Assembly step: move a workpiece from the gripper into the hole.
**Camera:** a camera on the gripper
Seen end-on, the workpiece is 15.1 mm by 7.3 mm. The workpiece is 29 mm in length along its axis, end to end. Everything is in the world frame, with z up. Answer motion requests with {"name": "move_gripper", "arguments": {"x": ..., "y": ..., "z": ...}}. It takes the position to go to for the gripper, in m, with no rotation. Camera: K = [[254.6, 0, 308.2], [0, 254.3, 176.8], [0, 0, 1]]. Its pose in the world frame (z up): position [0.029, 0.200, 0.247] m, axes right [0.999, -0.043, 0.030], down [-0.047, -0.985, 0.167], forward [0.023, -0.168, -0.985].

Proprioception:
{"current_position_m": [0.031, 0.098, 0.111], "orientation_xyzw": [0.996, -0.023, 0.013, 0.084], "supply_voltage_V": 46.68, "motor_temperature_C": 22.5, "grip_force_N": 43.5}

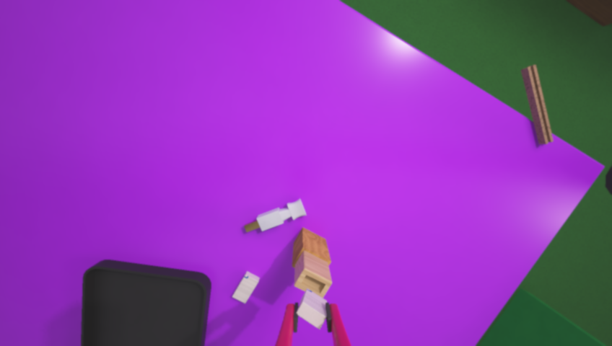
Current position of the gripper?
[0.031, 0.098, 0.111]
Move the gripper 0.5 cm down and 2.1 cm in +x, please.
{"name": "move_gripper", "arguments": {"x": 0.052, "y": 0.098, "z": 0.106}}
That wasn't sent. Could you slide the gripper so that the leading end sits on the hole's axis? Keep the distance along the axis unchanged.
{"name": "move_gripper", "arguments": {"x": 0.031, "y": 0.096, "z": 0.111}}
